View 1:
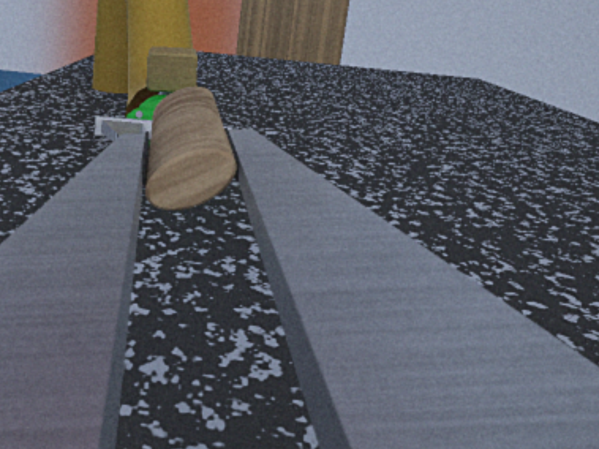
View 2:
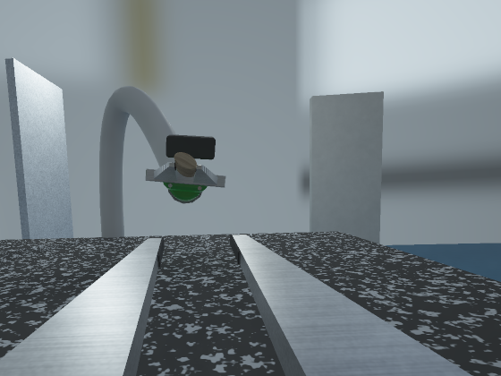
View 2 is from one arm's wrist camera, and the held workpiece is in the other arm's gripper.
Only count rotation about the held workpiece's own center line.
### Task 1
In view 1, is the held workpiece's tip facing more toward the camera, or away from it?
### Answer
away

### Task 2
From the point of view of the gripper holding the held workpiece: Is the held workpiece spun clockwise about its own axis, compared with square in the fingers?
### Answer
no

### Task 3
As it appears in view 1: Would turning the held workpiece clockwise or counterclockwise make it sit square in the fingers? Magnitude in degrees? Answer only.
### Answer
clockwise, 23°

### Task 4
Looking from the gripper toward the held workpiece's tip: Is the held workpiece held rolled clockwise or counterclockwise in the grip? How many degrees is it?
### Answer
counterclockwise, 23°
